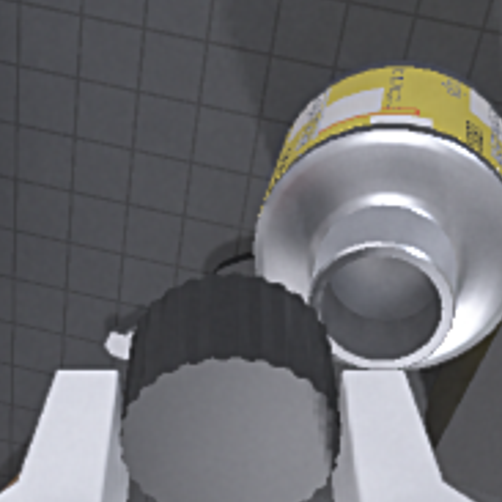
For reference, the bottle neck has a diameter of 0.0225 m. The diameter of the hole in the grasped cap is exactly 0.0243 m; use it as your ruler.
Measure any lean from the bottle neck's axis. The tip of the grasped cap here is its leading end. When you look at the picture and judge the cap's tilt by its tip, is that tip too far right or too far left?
The tip is too far left.
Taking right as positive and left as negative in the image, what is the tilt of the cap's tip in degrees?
-11°
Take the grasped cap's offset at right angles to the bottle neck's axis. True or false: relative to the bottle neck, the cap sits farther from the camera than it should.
True
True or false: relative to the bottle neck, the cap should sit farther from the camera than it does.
False
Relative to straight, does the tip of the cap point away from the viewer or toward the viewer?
toward
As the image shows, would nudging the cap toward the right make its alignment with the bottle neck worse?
No
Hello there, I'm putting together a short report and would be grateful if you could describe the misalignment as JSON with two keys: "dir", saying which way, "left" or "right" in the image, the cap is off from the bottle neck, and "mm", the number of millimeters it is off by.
{"dir": "left", "mm": 20}
